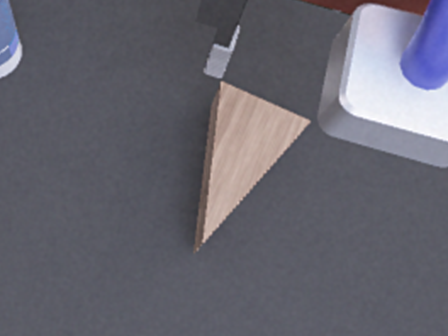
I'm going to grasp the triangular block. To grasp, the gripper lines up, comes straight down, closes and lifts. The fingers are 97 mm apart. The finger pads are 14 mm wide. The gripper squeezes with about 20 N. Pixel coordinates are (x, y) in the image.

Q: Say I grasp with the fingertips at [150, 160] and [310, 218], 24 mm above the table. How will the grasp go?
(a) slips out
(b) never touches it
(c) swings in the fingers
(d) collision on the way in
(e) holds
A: e
